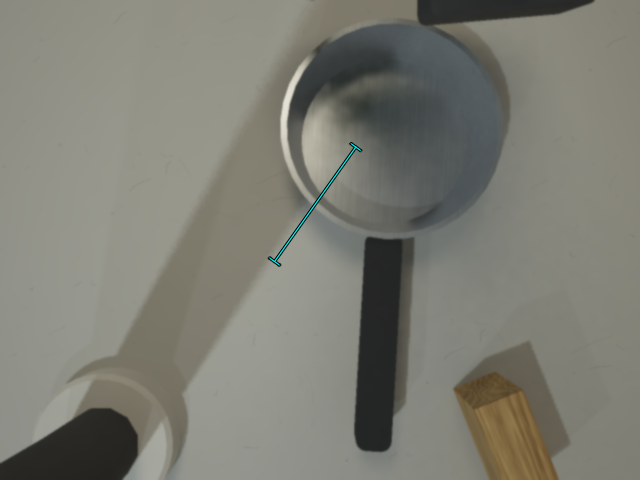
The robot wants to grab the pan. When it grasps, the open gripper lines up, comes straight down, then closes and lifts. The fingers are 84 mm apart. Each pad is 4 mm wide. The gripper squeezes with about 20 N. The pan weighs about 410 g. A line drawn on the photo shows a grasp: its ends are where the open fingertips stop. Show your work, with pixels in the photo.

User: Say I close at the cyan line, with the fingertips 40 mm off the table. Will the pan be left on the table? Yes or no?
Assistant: Open fingertips: (274, 261) and (355, 147)
Way in: clear.
Between the pads: nothing. They close 3 mm short of it.
Answer: Yes
